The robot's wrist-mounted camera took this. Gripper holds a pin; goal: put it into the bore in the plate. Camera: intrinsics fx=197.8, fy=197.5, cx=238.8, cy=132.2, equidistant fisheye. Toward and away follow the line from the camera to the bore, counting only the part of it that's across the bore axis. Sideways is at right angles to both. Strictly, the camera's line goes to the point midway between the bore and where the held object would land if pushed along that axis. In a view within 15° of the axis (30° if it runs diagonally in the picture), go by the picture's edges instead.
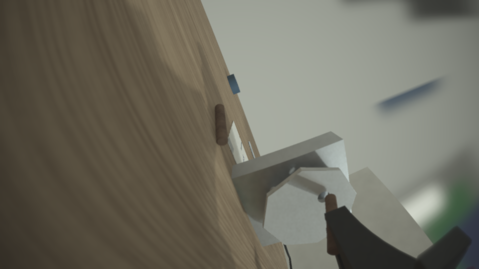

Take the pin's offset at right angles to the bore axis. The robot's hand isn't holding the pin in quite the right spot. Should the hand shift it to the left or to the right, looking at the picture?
It should shift it to the left.
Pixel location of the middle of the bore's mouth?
[323, 197]
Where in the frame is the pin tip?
[330, 197]
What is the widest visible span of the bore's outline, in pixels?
14 px
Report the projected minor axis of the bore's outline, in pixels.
10 px
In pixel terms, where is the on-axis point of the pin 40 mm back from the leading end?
[334, 245]
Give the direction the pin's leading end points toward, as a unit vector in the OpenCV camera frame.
[0.31, -0.33, 0.89]
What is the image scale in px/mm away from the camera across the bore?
1.1
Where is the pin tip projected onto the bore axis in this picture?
[325, 199]
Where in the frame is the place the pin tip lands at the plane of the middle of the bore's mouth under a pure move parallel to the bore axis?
[328, 195]
